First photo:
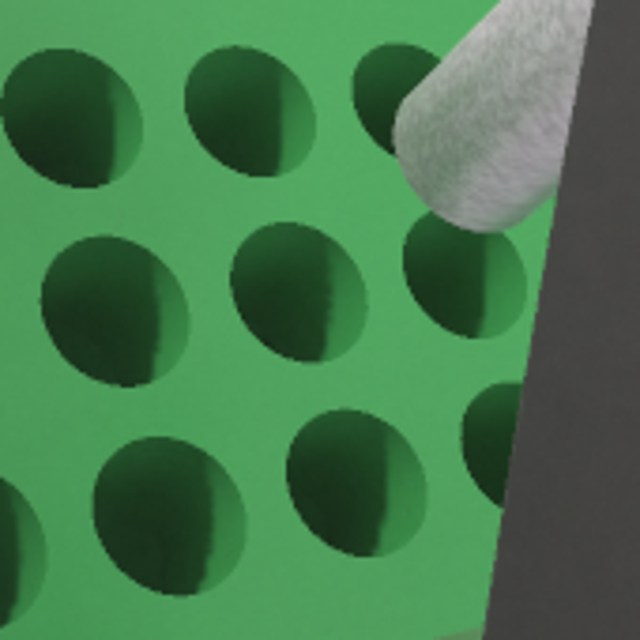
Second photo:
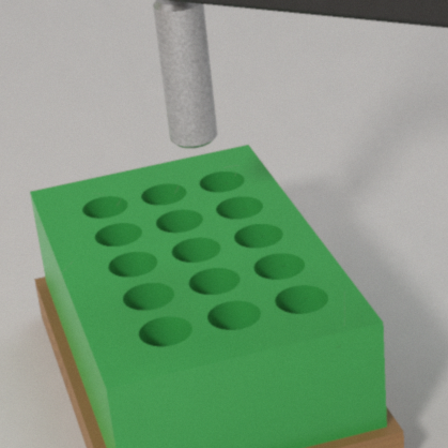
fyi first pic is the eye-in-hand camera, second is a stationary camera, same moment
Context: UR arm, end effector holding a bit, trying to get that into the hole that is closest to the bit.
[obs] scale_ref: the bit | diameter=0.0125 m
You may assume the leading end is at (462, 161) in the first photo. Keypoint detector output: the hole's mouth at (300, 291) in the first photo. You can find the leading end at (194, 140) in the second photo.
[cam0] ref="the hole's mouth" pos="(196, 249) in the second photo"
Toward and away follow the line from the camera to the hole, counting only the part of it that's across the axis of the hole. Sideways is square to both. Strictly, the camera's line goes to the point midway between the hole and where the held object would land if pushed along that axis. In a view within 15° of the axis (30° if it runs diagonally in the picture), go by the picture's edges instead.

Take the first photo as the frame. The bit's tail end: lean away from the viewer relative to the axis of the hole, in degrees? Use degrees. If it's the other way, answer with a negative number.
0

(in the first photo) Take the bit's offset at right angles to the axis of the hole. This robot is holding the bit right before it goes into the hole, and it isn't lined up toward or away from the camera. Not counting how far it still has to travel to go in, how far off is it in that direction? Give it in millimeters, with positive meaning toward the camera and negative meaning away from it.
+3 mm

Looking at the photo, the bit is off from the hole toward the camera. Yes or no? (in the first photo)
Yes

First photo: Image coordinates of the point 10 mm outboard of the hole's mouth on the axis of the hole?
(345, 249)

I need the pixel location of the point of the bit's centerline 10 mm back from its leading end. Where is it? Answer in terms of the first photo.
(528, 100)

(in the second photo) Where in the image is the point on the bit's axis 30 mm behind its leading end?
(181, 30)

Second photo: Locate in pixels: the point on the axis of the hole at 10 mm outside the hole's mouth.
(192, 217)

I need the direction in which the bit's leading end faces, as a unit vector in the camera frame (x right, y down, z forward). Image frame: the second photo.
[0.12, 0.85, 0.52]

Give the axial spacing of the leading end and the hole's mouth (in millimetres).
33 mm

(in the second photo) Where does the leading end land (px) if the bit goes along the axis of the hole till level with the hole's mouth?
(206, 251)

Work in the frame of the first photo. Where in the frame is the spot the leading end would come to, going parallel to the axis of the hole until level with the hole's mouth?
(288, 319)

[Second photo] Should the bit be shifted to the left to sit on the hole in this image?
Yes
